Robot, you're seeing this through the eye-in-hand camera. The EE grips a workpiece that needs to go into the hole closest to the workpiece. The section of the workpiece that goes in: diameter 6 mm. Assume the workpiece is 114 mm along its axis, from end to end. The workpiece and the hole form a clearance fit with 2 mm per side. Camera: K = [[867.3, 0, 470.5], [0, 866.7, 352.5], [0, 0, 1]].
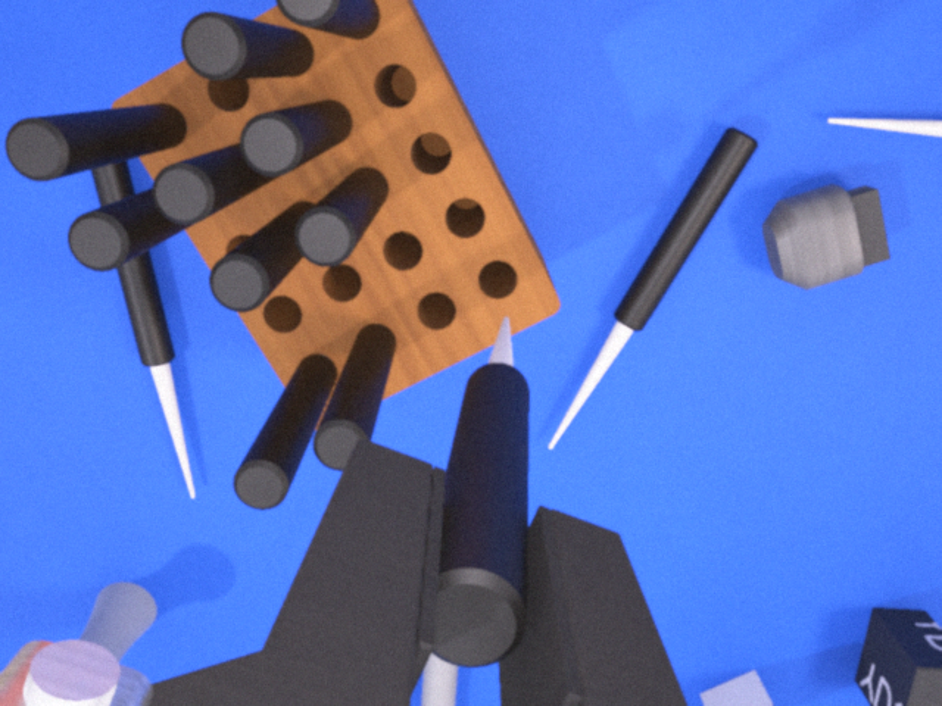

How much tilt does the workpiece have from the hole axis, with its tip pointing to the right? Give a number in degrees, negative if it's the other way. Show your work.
Tip at [506, 319]
50 mm back along its center line: [496, 395]
If it were straight, that would be at [518, 404]
The difference has a component of 21.2 px to the left
At about 6.17 px/mm, that's 21.2 / 6.17 = 3.4 mm
Its back end leans asin(3.4 / 50) = 4° that way, so its tip points to the right
Answer: 4
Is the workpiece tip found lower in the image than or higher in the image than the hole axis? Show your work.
Tip at [506, 319], hole at [497, 279]
Gap along the axis ≈ 32.6 mm
Pushed straight in, it lands at [501, 284]
Its miss has a component of 4.3 px toward the bottom of the picture
Scale that way ≈ 3.86 px/mm
Offset = 4.3 / 3.86 = 1.1 mm
Answer: Lower
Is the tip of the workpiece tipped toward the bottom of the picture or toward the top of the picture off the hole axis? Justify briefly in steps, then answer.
Tip at [506, 319]
50 mm back along its center line: [496, 395]
If it were straight, that would be at [518, 404]
The difference has a component of 8.5 px toward the top of the picture
At about 5.75 px/mm, that's 8.5 / 5.75 = 1.5 mm
Its back end leans asin(1.5 / 50) = 2° that way, so its tip points toward the bottom of the picture
Answer: Down
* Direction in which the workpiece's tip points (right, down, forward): [0.07, -0.28, 0.96]
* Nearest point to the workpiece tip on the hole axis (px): [502, 314]
